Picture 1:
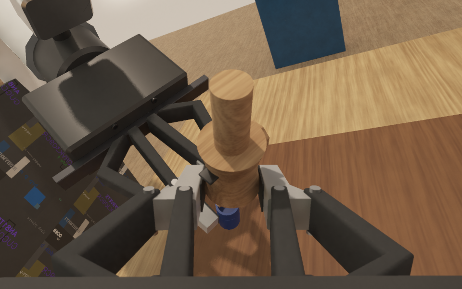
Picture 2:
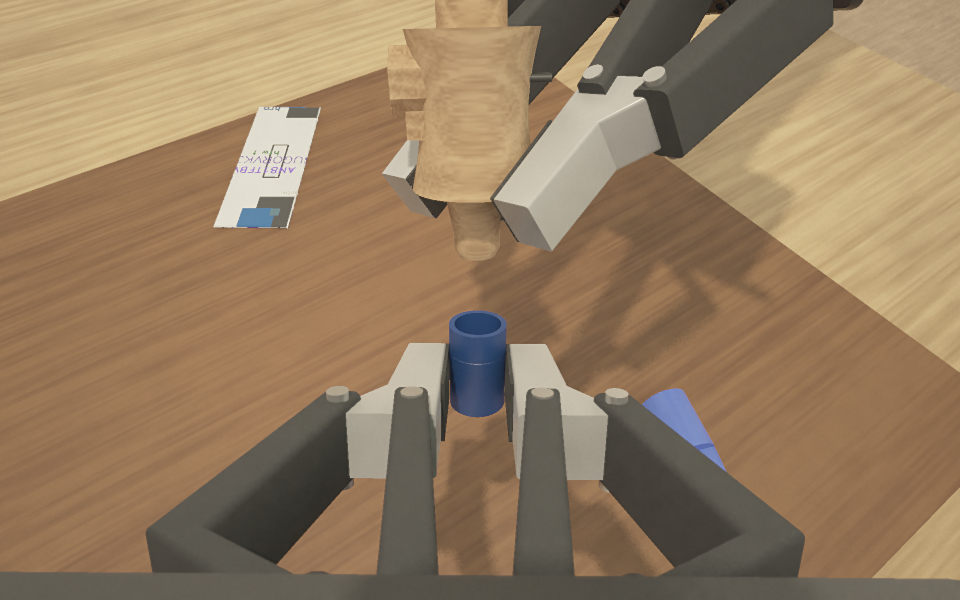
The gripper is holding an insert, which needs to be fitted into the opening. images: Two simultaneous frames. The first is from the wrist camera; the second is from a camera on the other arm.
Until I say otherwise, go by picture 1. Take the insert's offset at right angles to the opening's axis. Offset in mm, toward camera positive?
3.7 mm
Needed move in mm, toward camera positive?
-3.7 mm
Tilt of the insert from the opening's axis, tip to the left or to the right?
Left
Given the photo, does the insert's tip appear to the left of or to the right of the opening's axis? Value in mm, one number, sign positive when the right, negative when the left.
3.4
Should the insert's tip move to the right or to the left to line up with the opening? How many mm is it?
Left, 3.4 mm
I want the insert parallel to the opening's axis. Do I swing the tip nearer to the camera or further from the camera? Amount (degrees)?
Nearer, 1 deg
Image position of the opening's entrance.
(227, 204)
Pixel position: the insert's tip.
(231, 196)
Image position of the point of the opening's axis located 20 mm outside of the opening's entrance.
(224, 188)
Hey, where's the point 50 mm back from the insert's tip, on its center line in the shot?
(231, 144)
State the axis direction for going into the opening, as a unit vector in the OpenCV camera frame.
[0.05, 0.60, 0.80]
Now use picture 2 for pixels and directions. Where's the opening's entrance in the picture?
(477, 323)
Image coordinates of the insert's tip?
(477, 254)
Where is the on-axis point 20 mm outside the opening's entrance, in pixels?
(478, 250)
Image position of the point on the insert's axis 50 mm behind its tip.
(472, 36)
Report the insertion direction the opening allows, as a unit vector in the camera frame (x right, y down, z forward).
[-0.01, 0.90, 0.44]
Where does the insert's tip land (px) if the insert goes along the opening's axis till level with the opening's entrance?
(476, 314)
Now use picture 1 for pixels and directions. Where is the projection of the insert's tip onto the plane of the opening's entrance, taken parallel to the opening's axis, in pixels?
(233, 209)
